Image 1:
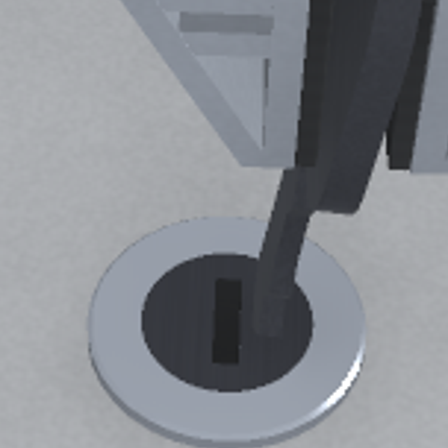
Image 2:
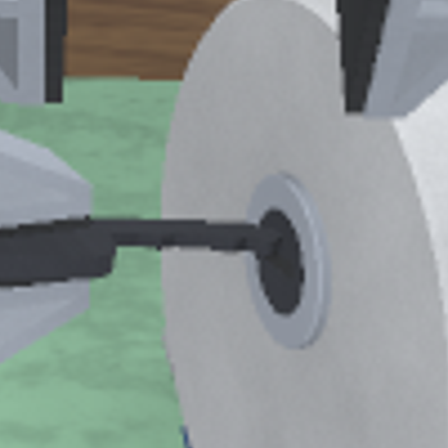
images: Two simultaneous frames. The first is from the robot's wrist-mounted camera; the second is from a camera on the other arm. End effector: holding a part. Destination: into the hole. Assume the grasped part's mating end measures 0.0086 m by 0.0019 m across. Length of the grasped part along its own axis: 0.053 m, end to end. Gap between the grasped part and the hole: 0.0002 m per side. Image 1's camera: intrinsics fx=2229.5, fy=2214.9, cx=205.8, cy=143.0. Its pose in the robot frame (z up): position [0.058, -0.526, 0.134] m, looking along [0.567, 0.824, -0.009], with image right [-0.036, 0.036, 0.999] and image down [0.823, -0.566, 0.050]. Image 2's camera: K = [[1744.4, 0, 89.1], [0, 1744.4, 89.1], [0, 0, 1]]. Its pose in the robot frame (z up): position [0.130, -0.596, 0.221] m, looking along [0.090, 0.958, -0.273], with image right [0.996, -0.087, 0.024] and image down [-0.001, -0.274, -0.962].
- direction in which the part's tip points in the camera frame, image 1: [-0.16, 0.65, 0.75]
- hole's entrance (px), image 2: (279, 261)
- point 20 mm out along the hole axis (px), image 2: (140, 277)
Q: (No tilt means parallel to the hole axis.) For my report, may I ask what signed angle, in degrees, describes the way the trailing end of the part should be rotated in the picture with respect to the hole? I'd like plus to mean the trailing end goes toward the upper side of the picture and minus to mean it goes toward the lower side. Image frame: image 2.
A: -7°
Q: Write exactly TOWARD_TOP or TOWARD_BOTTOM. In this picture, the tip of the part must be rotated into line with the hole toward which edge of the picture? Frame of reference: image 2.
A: TOWARD_TOP
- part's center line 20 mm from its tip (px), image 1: (308, 166)
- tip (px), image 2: (277, 239)
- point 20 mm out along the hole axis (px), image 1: (235, 169)
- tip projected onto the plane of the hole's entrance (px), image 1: (263, 318)
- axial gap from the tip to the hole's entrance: 0 mm
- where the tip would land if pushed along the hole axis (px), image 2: (279, 239)
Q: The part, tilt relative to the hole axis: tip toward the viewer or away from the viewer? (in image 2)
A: away
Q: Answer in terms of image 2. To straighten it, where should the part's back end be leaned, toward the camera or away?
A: It should be leaned away from the camera.
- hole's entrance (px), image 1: (227, 321)
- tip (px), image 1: (263, 316)
